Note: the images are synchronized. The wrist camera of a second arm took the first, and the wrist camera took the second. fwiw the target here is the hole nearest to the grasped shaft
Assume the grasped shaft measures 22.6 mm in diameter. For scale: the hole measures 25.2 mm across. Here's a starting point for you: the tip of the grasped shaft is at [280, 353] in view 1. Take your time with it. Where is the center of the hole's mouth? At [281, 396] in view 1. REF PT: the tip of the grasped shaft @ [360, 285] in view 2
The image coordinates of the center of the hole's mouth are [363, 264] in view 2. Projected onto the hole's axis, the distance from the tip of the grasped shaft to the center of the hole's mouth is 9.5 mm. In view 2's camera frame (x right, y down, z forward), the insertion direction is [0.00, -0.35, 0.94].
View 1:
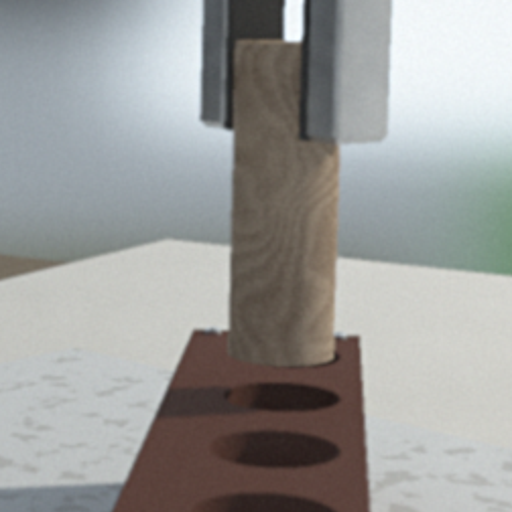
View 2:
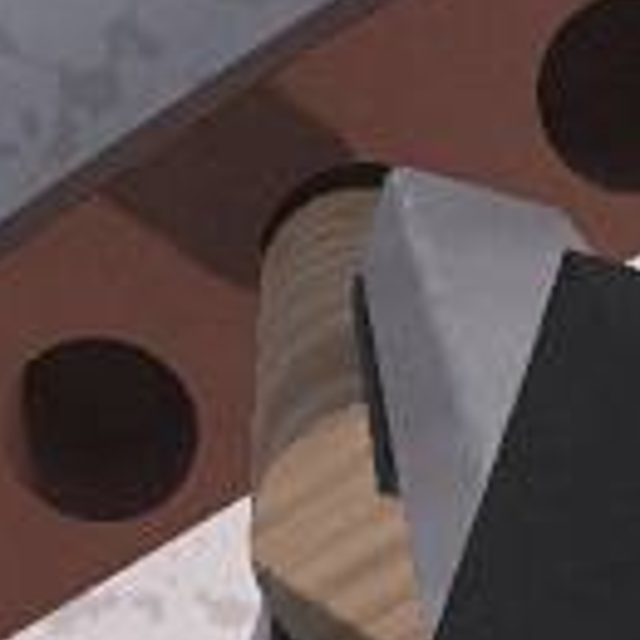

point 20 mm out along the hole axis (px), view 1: [284, 305]
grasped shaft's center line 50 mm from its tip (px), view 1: [287, 120]
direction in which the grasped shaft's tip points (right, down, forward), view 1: [-0.02, 0.99, 0.13]
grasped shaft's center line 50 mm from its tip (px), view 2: [391, 453]
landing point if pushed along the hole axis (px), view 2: [356, 263]
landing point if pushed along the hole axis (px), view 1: [279, 397]
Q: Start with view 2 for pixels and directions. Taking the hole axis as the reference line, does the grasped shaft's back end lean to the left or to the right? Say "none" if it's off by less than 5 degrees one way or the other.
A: none
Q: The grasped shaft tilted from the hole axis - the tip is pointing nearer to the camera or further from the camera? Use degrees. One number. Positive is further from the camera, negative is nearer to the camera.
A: 0
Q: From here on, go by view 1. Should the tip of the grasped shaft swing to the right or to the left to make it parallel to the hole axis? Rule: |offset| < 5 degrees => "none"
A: none
